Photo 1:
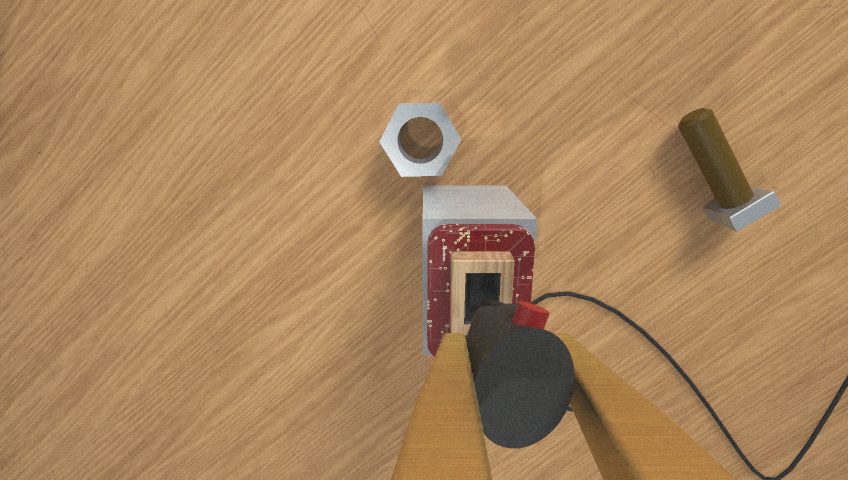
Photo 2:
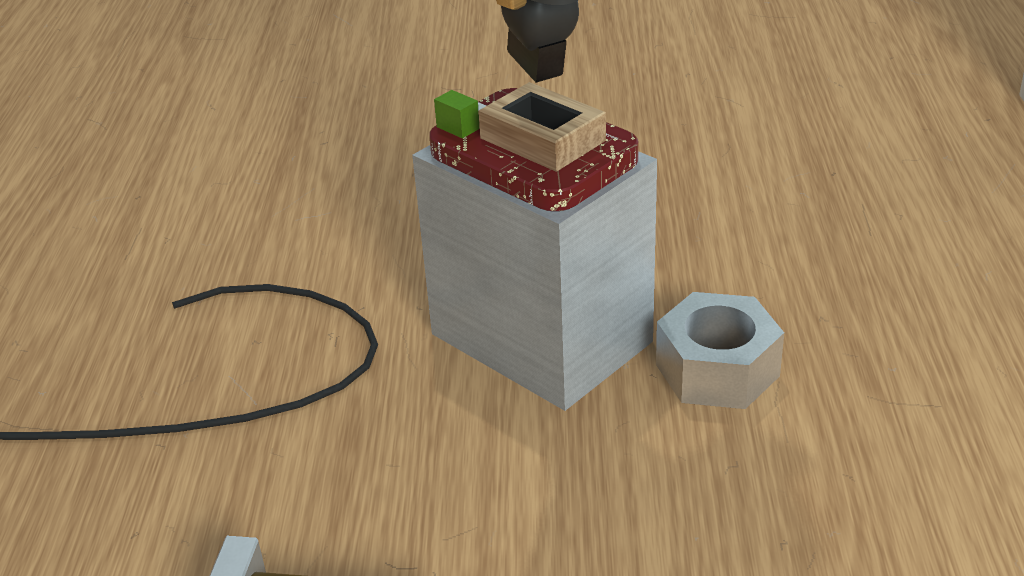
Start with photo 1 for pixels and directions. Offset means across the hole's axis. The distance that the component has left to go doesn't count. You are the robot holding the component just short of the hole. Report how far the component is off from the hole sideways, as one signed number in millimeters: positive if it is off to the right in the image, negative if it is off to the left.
-0.7 mm
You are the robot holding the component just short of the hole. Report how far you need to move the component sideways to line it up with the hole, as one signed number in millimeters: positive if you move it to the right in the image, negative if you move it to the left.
+0.7 mm
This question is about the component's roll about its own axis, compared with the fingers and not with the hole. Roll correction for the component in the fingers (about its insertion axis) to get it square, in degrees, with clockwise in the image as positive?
-17°
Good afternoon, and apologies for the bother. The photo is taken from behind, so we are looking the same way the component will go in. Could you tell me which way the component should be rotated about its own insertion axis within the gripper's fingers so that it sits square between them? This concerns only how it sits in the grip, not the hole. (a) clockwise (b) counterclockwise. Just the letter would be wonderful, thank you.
b
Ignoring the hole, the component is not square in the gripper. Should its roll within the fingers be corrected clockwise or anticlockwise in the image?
Anticlockwise
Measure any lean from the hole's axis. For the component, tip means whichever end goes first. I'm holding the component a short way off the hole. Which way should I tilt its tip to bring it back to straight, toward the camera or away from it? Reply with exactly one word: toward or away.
toward
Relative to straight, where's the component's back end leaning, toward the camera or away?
It's leaning toward the camera.
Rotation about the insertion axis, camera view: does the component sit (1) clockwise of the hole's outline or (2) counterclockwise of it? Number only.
1
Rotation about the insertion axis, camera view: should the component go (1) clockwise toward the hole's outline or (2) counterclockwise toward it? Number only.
2
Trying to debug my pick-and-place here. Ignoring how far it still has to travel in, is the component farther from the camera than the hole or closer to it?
Farther
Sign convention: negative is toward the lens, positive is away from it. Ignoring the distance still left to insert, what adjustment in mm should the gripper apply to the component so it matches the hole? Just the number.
-2.0
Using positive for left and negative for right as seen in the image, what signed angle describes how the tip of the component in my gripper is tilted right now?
5°
